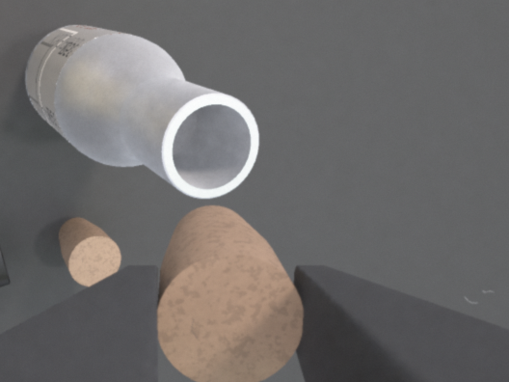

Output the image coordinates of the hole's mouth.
[212, 147]
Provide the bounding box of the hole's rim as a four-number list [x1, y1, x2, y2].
[172, 104, 251, 189]
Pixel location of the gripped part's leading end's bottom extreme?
[210, 280]
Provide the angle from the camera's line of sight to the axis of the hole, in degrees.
30 deg
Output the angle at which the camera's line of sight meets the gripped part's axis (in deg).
22 deg
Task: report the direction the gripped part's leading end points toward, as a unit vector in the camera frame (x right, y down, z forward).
[0.00, -0.24, 0.97]
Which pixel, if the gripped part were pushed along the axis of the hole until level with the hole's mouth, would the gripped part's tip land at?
[160, 201]
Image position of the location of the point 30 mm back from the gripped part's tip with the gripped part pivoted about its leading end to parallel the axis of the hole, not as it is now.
[294, 312]
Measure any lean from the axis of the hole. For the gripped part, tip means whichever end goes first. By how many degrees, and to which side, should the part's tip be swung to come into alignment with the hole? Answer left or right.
21 degrees, left
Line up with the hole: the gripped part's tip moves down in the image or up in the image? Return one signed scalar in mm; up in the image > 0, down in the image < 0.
+12.2
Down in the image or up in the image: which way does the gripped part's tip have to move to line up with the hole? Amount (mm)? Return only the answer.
up, 12.2 mm
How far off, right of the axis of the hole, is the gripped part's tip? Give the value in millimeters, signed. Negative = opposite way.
-13.9
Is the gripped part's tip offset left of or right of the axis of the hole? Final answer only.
left
